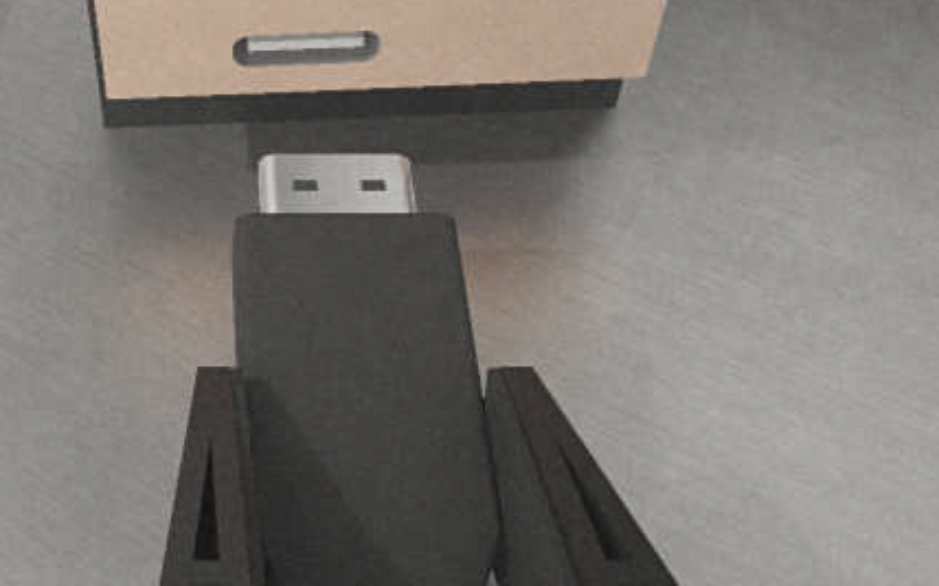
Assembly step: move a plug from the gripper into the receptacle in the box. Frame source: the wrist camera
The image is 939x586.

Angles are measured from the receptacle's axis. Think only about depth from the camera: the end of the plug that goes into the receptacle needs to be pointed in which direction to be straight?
Away from the camera
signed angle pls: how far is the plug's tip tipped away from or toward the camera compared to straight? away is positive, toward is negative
-7.9°
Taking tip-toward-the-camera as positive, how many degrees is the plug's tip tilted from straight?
7.9 degrees
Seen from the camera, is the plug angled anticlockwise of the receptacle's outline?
No
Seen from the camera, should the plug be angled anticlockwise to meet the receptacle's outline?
Yes
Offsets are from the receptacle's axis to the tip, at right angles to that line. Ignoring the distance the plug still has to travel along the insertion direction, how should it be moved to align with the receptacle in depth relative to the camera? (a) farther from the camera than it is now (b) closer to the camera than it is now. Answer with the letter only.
b
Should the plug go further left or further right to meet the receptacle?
left
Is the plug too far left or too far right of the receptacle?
right
